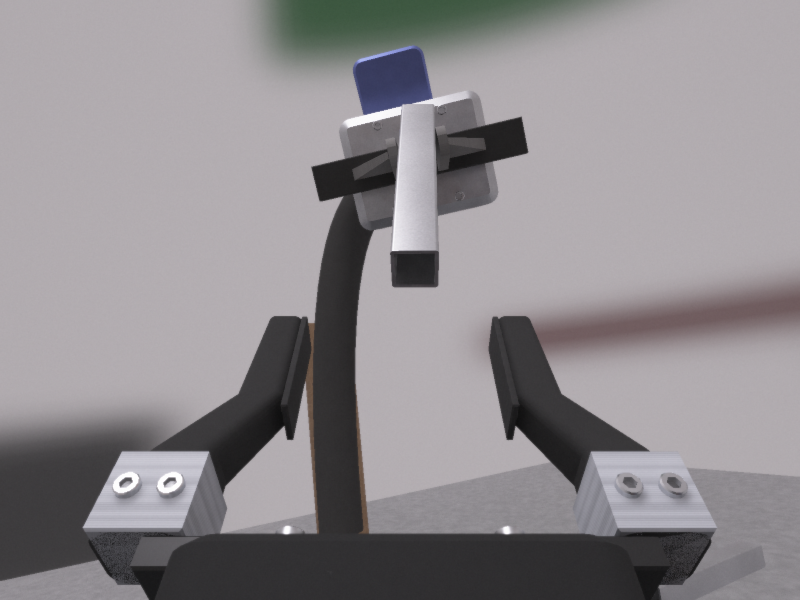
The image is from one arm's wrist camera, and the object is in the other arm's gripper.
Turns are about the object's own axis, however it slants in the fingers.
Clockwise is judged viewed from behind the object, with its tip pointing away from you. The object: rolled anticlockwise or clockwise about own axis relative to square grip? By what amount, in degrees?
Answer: anticlockwise, 10°
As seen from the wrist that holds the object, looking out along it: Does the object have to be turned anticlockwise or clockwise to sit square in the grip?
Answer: clockwise
